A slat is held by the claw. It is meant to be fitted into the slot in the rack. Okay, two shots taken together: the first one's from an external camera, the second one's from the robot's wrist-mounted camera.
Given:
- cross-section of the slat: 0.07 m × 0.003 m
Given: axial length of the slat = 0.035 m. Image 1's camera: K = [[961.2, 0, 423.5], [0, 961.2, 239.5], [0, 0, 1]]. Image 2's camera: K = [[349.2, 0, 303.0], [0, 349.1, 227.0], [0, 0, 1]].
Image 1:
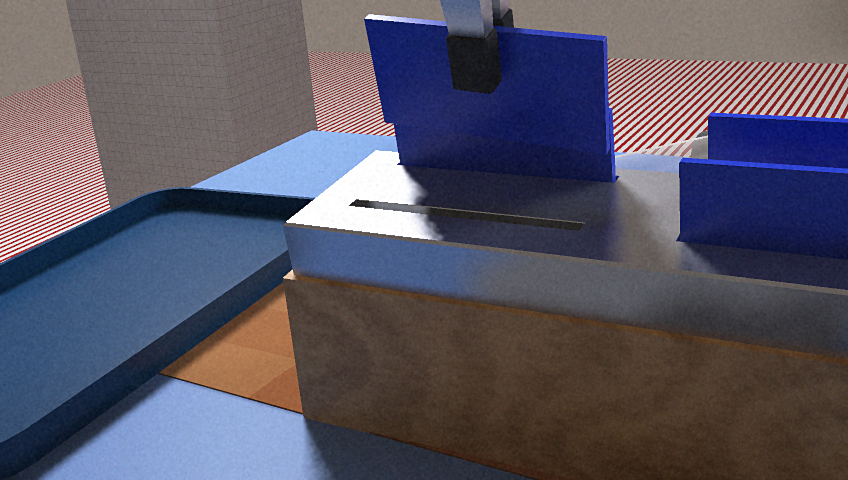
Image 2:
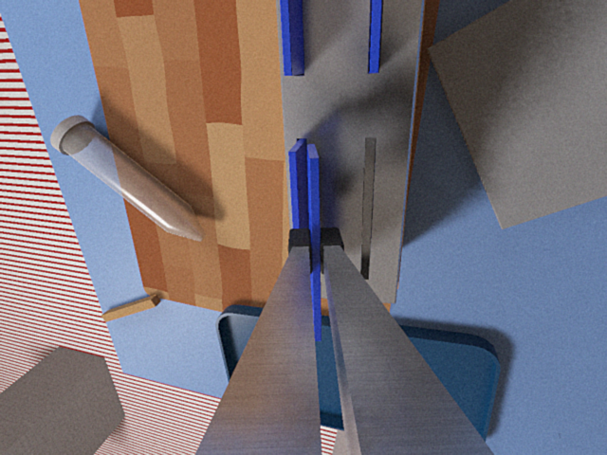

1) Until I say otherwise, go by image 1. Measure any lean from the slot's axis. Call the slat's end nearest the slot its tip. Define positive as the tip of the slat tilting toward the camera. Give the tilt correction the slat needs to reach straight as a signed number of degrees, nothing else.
12

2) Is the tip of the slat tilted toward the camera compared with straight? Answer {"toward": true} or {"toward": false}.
{"toward": false}

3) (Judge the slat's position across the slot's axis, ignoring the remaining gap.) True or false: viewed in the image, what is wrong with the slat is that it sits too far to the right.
True

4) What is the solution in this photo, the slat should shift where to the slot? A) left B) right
A

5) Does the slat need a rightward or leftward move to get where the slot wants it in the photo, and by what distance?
Leftward, 11.7 mm

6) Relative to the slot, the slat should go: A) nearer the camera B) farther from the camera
A
